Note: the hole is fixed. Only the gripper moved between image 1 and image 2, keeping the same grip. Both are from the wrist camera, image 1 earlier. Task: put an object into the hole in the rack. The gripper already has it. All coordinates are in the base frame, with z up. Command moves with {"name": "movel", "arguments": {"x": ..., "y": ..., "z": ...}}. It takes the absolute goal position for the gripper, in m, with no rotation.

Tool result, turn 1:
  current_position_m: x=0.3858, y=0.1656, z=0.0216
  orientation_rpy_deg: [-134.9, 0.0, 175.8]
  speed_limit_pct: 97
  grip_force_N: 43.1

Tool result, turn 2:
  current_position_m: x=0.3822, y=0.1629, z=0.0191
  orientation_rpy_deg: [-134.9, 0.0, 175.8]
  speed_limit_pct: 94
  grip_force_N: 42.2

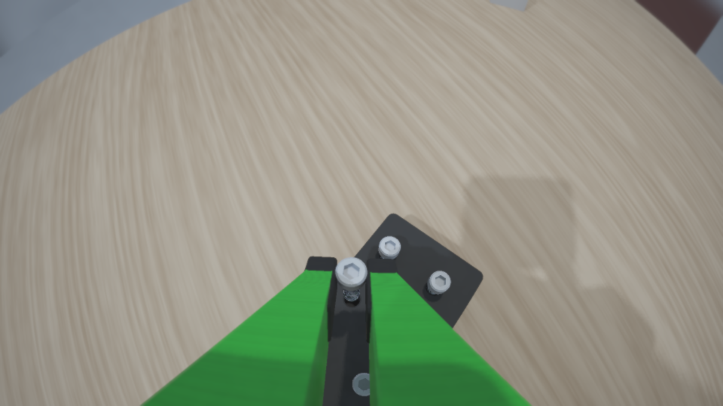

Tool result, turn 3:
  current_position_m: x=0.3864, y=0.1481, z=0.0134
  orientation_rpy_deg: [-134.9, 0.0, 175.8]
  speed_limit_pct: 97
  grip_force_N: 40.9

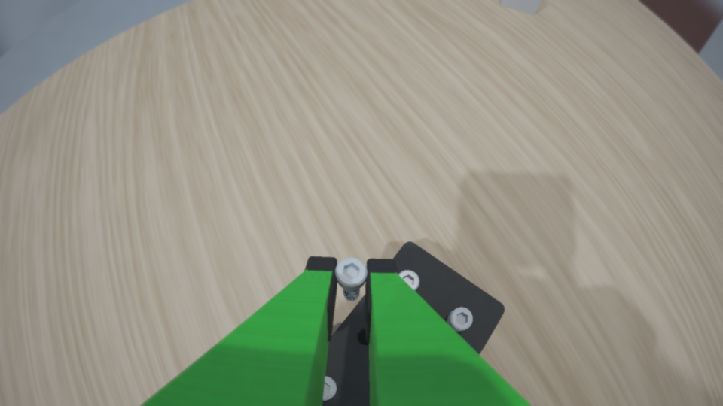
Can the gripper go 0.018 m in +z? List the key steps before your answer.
Now at x=0.3864, y=0.1481, z=0.0134
Move by x=0.0000, y=0.0000, z=0.0180
x: 0.3864 + 0.0000 = 0.3864
y: 0.1481 + 0.0000 = 0.1481
z: 0.0134 + 0.0180 = 0.0314
Final answer: {"name": "movel", "arguments": {"x": 0.3864, "y": 0.1481, "z": 0.0314}}
